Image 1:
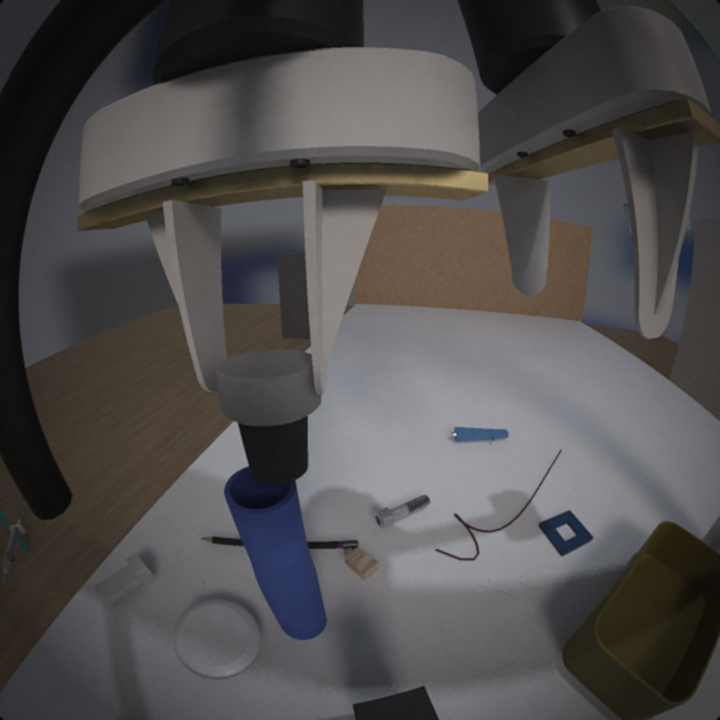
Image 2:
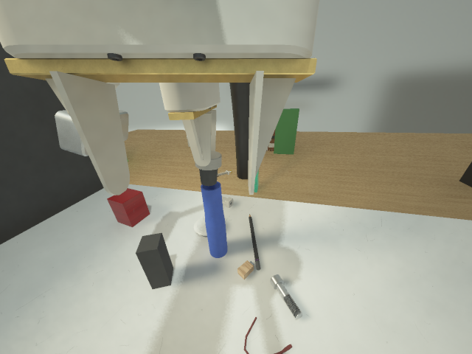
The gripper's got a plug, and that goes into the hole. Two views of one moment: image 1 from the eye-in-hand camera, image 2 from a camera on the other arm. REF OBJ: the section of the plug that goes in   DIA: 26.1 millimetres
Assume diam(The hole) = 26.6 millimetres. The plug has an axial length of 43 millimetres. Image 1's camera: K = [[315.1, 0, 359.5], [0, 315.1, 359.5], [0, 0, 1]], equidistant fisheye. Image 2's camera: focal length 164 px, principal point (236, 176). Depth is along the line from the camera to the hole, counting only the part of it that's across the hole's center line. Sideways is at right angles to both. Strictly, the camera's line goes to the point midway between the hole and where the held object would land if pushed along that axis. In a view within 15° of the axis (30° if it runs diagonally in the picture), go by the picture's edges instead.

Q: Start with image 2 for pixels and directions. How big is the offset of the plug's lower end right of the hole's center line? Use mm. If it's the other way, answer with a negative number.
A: -2.2
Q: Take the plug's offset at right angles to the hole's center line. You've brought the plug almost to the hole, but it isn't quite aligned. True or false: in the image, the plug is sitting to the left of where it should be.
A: True
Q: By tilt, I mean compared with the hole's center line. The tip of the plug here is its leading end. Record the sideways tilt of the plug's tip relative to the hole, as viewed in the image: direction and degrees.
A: Left, 5.1°
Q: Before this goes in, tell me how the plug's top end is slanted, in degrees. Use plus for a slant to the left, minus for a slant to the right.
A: -5.1°
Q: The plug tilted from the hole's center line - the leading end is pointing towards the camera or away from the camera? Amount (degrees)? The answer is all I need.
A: Away, 1.4 degrees
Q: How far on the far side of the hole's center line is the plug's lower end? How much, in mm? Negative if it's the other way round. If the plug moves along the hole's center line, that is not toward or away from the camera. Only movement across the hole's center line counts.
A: -10.0
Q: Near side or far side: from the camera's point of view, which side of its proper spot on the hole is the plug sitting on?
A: Near side
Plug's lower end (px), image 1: (279, 466)
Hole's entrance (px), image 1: (259, 486)
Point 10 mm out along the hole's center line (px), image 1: (255, 468)
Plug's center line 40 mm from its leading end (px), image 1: (267, 369)
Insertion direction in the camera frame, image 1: [0.00, 0.93, 0.36]
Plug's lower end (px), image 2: (208, 182)
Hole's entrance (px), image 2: (210, 185)
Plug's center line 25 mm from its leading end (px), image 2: (208, 166)
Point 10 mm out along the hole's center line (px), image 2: (210, 179)
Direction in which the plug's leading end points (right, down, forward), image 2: [-0.06, 0.89, 0.46]
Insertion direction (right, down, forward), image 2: [0.04, 0.89, 0.45]
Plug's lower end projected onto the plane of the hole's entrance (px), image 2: (209, 188)
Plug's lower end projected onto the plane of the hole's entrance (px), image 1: (283, 487)
